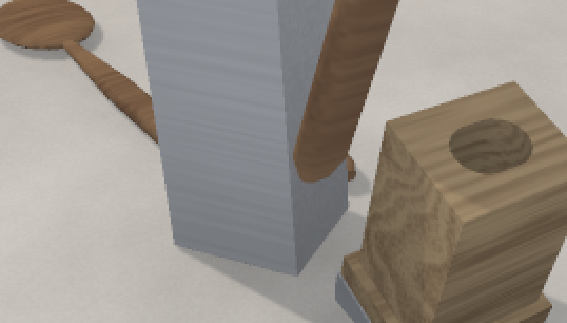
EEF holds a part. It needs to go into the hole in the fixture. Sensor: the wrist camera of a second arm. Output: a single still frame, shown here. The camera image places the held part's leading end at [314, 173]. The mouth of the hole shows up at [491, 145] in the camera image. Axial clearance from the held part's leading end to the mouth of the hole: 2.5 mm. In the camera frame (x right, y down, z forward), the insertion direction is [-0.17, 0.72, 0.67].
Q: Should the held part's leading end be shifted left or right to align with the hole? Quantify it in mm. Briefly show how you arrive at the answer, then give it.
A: Leading end at [314, 173], hole at [491, 145]
Gap along the axis ≈ 2.5 mm
Pushed straight in, it lands at [313, 184]
Its miss has a component of 164.5 px left
Scale that way ≈ 6.71 px/mm
Offset = 164.5 / 6.71 = 24.5 mm
=> 24.5 mm right

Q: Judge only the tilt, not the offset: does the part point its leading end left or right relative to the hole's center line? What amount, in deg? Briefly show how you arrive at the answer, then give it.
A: Leading end at [314, 173]
20 mm back along its center line: [346, 69]
If it were straight, that would be at [328, 66]
The difference has a component of 17.9 px right
At about 7.97 px/mm, that's 17.9 / 7.97 = 2.2 mm
Its tail end leans asin(2.2 / 20) = 6° that way, so its leading end points left
=> 6 deg left

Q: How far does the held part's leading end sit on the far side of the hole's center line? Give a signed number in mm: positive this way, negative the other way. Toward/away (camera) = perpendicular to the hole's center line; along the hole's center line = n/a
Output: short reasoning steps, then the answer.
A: Leading end at [314, 173], hole at [491, 145]
Gap along the axis ≈ 2.5 mm
Pushed straight in, it lands at [313, 184]
Its miss has a component of 77.9 px toward the camera
Scale that way ≈ 4.89 px/mm
Offset = 77.9 / 4.89 = 15.9 mm
=> -15.9

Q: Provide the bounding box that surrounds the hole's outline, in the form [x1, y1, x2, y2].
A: [449, 118, 532, 174]

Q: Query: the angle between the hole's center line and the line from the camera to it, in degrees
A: 46

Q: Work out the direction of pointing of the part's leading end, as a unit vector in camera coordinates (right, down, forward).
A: [-0.29, 0.71, 0.65]
